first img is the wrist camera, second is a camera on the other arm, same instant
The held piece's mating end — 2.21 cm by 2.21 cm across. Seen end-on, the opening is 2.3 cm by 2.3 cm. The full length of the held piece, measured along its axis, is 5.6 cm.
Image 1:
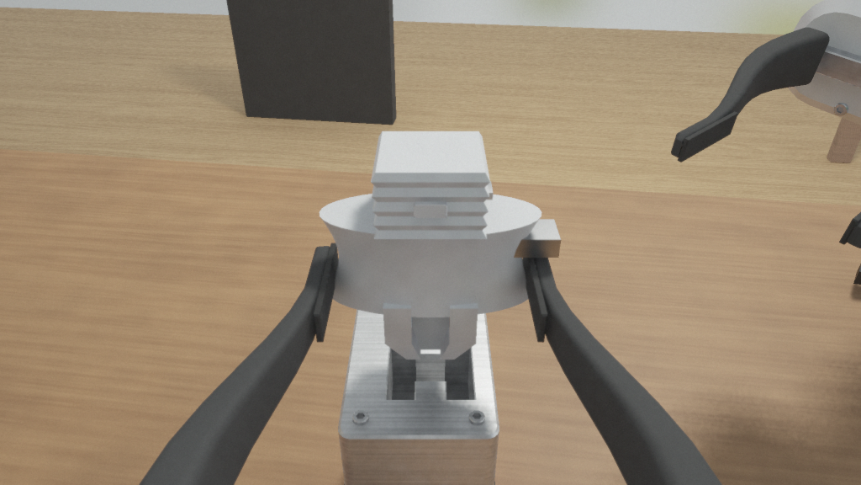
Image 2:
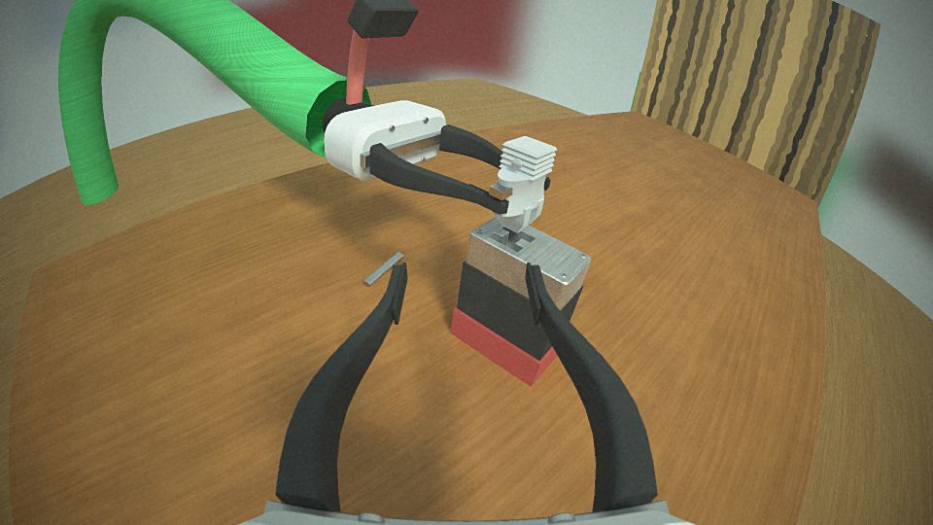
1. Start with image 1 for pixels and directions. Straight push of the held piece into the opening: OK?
Yes. It's lined up and straight, so push it straight in.

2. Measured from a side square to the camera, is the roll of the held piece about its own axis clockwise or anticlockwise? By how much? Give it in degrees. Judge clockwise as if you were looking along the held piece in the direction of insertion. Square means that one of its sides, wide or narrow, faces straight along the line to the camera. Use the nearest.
0 deg
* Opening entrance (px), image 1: [430, 367]
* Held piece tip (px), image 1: [430, 343]
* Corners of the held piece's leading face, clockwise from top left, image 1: [408, 328], [452, 328], [454, 359], [406, 359]
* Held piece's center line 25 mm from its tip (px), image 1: [430, 266]
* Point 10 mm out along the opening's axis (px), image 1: [430, 339]
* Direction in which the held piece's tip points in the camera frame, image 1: [0.00, 0.84, 0.54]
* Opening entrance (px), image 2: [512, 237]
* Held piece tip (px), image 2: [514, 225]
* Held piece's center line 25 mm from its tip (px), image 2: [521, 191]
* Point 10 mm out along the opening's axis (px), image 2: [514, 224]
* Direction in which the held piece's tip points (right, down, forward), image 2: [-0.11, 0.79, 0.60]
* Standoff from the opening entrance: 8.8 mm
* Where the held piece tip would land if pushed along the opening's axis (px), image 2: [512, 237]
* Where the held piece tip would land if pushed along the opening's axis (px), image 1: [430, 367]
